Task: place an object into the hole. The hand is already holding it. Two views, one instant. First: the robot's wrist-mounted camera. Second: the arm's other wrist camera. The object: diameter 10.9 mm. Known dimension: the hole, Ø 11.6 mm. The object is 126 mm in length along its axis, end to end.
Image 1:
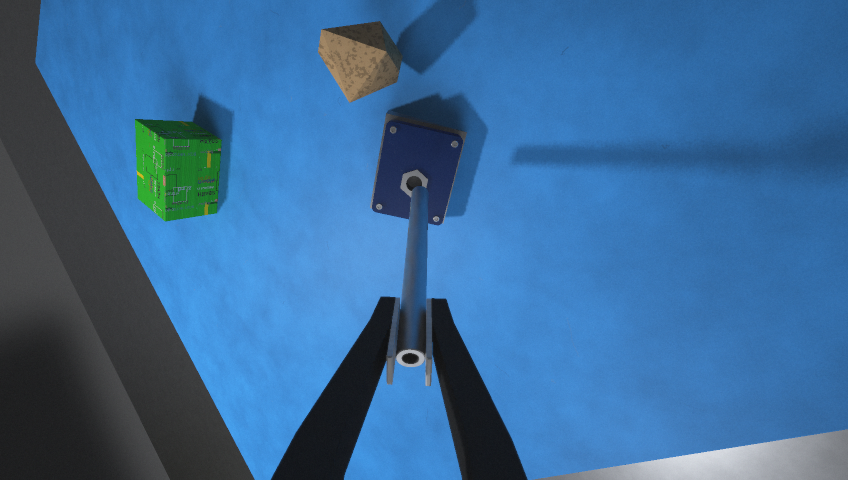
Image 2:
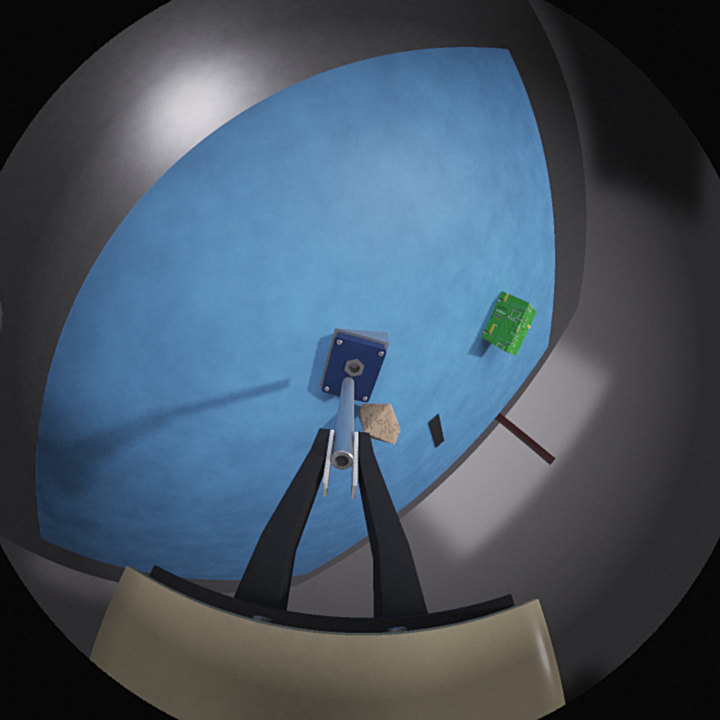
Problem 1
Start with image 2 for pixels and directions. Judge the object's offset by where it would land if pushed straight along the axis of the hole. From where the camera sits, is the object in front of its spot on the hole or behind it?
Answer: behind
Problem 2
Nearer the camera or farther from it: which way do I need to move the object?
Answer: Nearer the camera.
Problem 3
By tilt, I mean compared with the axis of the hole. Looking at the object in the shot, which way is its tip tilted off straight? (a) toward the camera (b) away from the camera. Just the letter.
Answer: b
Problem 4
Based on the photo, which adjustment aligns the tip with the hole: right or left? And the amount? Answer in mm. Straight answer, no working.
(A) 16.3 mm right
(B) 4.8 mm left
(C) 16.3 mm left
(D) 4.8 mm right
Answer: D
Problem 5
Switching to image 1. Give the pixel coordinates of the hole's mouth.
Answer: [414, 183]
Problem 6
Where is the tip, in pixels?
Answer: [420, 193]
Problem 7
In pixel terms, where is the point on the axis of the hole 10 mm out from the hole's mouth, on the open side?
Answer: [413, 187]
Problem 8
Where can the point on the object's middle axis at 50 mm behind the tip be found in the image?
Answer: [417, 237]
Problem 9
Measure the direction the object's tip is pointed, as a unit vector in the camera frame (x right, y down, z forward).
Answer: [0.02, -0.58, 0.81]
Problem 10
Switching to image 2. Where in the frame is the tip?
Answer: [348, 382]
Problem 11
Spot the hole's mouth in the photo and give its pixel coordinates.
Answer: [354, 367]
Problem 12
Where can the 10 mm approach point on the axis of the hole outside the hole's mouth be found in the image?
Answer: [353, 372]
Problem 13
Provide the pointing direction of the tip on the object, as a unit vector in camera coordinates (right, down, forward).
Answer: [-0.01, -0.19, 0.98]
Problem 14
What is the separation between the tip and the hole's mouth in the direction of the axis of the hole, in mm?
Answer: 30.1 mm
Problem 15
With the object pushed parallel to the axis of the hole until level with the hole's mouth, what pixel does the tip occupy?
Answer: [349, 368]
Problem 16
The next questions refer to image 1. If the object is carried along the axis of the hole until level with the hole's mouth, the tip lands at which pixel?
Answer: [420, 182]
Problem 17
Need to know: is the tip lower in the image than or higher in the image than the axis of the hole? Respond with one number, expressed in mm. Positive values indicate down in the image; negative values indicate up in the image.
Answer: -1.1
